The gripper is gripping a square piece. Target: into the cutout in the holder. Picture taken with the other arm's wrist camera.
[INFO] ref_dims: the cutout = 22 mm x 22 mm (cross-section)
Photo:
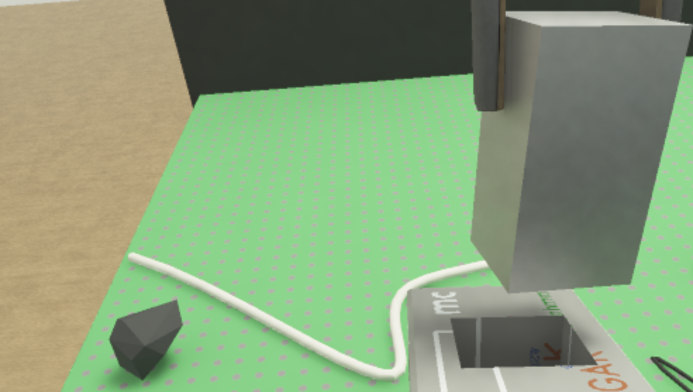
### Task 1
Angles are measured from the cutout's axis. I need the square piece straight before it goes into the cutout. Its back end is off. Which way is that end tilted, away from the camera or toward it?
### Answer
Toward the camera.
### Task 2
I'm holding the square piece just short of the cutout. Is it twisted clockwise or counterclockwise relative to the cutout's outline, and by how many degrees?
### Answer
Counterclockwise, 11 degrees.
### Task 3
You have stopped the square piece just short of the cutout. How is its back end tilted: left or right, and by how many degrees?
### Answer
Right, 5°
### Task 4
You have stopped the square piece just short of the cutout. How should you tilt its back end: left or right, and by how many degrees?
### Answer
Left, 5°
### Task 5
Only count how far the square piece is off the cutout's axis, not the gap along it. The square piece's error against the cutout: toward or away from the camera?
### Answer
Away
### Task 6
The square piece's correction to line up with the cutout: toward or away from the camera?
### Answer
Toward
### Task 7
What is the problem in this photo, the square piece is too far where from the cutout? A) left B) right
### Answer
B
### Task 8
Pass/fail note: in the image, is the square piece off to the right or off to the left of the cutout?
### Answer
Off to the right
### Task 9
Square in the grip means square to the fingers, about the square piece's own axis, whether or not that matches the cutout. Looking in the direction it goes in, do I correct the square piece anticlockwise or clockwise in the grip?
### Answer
clockwise
